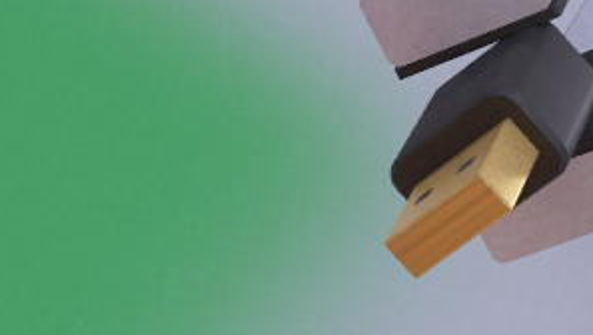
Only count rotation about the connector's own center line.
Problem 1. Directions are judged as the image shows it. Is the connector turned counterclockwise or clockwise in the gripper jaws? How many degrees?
Counterclockwise, 15 deg

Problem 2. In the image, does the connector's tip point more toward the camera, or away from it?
Toward
